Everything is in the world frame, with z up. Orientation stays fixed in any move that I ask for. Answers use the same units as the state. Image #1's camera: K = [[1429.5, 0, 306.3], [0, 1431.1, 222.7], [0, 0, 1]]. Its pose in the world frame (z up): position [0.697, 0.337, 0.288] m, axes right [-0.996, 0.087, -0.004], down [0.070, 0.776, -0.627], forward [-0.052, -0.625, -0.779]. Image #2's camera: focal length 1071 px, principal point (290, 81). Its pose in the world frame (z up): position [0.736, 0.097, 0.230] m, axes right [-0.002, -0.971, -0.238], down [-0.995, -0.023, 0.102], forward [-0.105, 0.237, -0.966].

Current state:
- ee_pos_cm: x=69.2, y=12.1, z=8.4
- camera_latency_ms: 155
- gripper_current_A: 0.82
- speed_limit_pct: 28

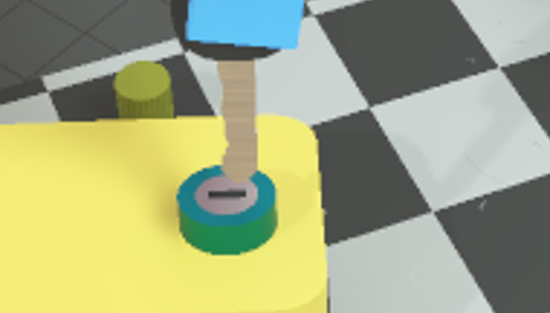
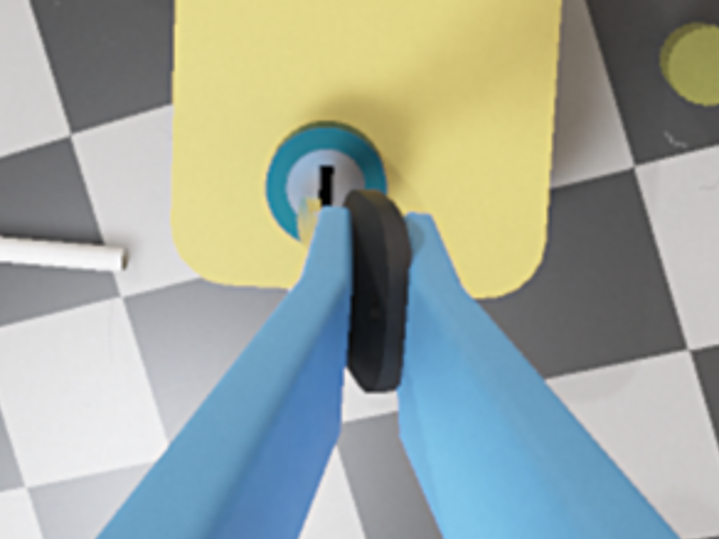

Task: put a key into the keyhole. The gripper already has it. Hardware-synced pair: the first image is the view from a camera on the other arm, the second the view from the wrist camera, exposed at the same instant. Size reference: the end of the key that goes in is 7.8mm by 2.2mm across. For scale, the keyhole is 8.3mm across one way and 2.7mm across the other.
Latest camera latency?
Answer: 155 ms
